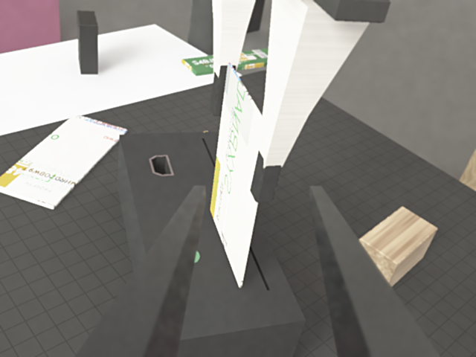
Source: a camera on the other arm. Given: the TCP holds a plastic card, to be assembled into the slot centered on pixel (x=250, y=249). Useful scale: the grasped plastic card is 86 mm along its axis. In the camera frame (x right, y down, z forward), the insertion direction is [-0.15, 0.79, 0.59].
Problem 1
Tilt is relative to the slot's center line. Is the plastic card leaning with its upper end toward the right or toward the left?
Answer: Its upper end is leaning toward the left.
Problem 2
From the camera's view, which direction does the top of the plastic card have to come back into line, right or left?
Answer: Right
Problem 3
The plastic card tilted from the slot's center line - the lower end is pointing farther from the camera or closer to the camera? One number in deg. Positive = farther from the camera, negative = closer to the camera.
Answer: +2
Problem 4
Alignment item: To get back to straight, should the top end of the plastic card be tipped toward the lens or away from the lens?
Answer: The top end should be tipped 2° away from the lens.
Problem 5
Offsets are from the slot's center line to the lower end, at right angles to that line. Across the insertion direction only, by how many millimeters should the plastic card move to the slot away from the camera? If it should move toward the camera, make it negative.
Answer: +5.0 mm
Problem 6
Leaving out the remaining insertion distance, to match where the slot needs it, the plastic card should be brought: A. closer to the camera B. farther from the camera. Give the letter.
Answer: B
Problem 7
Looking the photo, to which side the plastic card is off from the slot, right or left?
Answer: Left
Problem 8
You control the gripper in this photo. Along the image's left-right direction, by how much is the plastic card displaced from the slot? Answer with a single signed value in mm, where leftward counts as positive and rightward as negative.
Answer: +13.1 mm
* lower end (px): (224, 245)
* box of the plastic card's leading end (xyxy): [210, 211, 240, 285]
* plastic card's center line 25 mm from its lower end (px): (230, 208)
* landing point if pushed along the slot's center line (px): (223, 250)
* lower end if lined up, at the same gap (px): (251, 244)
